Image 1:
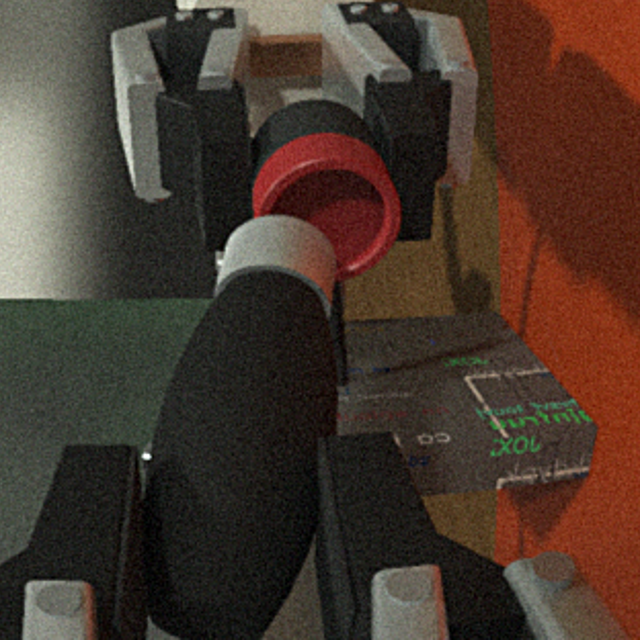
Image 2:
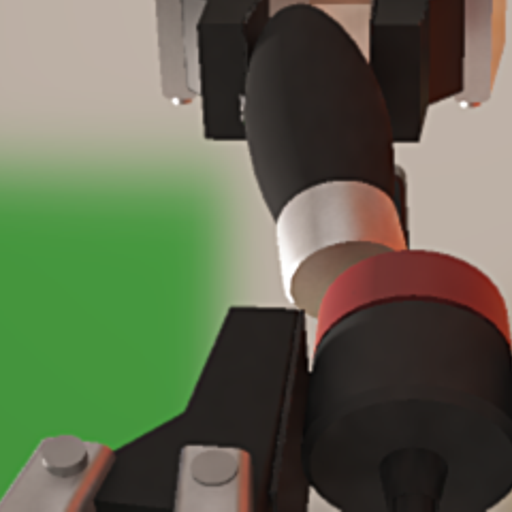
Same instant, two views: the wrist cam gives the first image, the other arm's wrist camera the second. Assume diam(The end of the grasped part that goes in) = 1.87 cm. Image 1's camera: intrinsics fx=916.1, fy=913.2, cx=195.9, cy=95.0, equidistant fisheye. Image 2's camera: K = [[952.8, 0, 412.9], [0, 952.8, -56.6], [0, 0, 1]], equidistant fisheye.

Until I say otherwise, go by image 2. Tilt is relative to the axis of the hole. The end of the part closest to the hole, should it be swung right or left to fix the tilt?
It should be swung left.
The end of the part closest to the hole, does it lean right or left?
It leans right.
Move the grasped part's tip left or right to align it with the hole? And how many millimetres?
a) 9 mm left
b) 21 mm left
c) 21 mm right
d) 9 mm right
d
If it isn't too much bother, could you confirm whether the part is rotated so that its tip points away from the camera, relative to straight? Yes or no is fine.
Yes
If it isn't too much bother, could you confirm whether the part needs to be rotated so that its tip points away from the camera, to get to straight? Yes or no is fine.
No
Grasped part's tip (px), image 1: [281, 254]
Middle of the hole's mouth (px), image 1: [329, 223]
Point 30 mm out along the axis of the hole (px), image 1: [354, 324]
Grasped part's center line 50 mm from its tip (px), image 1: [231, 509]
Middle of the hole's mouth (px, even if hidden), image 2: [413, 323]
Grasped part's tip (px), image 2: [349, 283]
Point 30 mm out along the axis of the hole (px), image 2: [413, 208]
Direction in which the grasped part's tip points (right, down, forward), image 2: [0.20, 0.46, -0.86]
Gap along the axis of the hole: 8 mm
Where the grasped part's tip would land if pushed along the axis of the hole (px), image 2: [346, 318]
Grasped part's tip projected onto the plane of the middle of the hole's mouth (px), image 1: [277, 230]
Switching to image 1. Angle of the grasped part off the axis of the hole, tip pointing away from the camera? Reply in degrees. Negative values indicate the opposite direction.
-9.0
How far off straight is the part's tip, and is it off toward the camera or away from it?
9.0°, toward the camera
